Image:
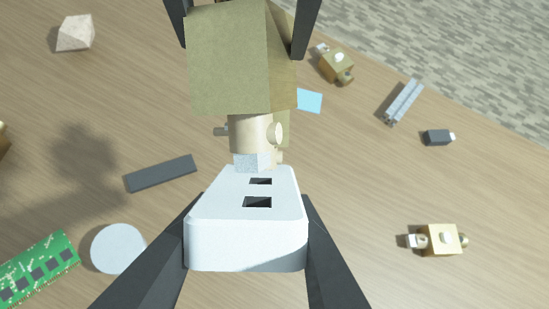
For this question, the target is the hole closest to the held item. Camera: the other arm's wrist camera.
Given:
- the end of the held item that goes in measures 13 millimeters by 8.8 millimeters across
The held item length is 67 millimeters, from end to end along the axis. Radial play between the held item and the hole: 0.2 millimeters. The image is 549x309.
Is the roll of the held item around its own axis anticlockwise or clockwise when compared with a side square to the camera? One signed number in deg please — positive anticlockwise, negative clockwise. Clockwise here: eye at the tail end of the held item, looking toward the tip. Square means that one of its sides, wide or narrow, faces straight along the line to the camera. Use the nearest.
-22
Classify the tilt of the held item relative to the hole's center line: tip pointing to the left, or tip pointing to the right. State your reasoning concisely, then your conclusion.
Tip at (253, 169)
50 mm back along its center line: (243, 23)
If it were straight, that would be at (255, 24)
The difference has a component of 12.0 px to the left
At about 2.97 px/mm, that's 12.0 / 2.97 = 4.0 mm
Its tail end leans asin(4.0 / 50) = 5° that way, so its tip points to the right
=> right
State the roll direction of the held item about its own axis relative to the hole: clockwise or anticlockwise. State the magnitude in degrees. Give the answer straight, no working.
clockwise, 19 deg
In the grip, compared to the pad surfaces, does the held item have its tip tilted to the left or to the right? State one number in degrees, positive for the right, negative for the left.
9
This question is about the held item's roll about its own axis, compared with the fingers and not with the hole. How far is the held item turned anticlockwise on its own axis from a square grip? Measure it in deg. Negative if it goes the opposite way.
-18
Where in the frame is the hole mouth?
(257, 201)
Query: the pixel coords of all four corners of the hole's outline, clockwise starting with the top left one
(246, 196), (270, 197), (269, 207), (243, 206)
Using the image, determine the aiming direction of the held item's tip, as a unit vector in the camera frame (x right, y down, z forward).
[0.05, 0.98, 0.17]
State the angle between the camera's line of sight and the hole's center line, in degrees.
74 deg
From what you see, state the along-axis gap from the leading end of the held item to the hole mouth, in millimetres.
11.9 mm
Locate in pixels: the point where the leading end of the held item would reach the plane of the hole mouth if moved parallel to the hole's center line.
(252, 201)
